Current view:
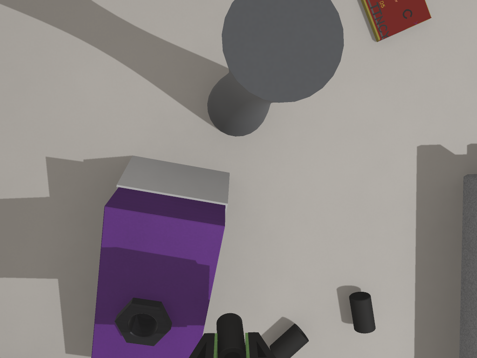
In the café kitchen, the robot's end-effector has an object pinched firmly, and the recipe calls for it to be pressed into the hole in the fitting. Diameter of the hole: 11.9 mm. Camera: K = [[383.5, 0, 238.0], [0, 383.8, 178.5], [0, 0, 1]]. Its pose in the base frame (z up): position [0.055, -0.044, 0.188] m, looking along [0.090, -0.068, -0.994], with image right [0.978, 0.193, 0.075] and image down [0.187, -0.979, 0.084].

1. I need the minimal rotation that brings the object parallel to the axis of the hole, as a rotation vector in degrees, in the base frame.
[-3, -4, -1]
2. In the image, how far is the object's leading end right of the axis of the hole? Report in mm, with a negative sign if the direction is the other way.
34.7
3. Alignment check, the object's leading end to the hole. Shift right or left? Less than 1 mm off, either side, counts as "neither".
left
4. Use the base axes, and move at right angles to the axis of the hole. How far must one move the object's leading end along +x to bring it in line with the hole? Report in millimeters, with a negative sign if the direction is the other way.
-34.4
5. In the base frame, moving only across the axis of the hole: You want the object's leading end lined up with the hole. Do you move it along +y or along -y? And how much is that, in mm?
-y, 8.3 mm
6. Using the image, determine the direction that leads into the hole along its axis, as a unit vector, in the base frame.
[0.00, 0.26, -0.96]
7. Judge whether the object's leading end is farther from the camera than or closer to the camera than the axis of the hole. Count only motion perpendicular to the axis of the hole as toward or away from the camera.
closer
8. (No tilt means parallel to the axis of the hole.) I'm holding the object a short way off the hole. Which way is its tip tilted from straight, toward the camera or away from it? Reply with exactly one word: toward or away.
toward
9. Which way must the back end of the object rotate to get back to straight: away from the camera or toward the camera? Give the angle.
Toward the camera, 3°
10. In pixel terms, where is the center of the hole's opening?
[142, 326]
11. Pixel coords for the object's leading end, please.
[229, 323]
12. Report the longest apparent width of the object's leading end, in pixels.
26 px
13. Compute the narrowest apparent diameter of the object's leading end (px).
20 px
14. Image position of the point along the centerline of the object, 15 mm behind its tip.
[231, 353]
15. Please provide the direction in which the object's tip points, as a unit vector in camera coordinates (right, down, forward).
[-0.08, -0.40, 0.91]
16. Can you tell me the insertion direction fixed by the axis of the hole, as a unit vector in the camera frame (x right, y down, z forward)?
[-0.03, -0.34, 0.94]
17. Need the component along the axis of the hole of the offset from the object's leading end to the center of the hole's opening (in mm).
0.6 mm
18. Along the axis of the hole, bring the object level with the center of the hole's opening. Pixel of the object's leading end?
[229, 322]
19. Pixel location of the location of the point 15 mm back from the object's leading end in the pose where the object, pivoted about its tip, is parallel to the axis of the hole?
[229, 351]
